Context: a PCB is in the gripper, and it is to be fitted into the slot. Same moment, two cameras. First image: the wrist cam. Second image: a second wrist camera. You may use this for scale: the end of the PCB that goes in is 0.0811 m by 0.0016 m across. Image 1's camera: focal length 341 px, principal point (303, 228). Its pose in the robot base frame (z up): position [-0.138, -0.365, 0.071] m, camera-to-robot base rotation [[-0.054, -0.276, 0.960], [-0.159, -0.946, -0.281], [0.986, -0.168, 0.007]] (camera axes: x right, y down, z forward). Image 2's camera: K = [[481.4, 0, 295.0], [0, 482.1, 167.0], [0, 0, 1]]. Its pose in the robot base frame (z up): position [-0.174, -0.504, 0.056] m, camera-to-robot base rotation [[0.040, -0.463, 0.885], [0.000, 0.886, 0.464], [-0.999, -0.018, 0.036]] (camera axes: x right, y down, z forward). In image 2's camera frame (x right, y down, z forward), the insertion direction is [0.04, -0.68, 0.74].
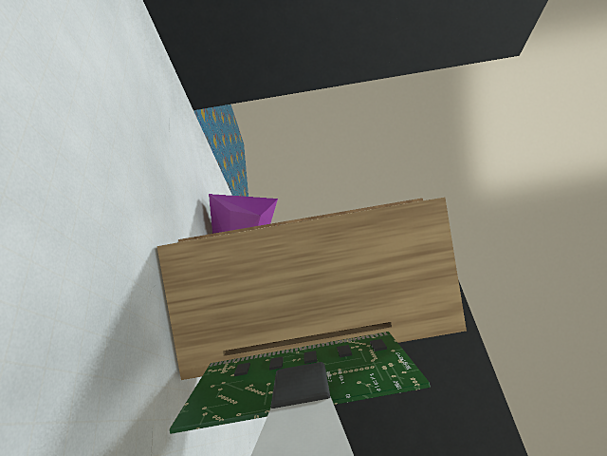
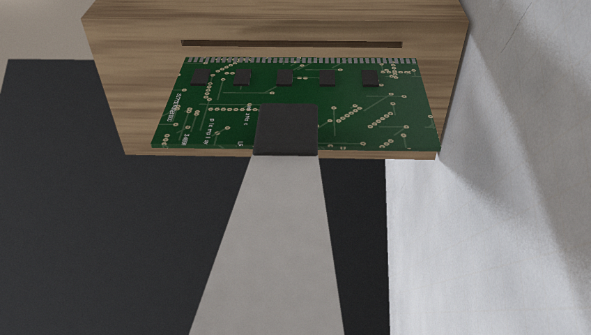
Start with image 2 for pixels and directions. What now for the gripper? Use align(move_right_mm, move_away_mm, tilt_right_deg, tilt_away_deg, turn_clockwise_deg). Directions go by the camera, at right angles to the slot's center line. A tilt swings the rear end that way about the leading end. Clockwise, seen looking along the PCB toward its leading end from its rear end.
align(-3.6, 0.3, 0, 0, 0)
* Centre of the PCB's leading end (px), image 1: (299, 348)
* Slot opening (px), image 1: (307, 338)
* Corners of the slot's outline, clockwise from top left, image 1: (224, 350), (389, 322), (389, 327), (225, 355)
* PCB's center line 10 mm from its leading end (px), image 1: (299, 357)
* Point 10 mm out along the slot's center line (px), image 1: (307, 346)
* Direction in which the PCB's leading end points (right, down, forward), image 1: [-0.01, -0.02, 1.00]
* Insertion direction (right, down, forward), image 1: [-0.01, -0.02, 1.00]
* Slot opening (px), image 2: (291, 43)
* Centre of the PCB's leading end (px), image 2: (299, 59)
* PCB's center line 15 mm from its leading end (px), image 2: (298, 82)
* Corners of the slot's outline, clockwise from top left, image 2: (183, 39), (400, 41), (399, 48), (184, 46)
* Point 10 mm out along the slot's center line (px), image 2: (289, 57)
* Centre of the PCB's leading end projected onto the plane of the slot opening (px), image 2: (300, 43)
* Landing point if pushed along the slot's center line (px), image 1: (299, 340)
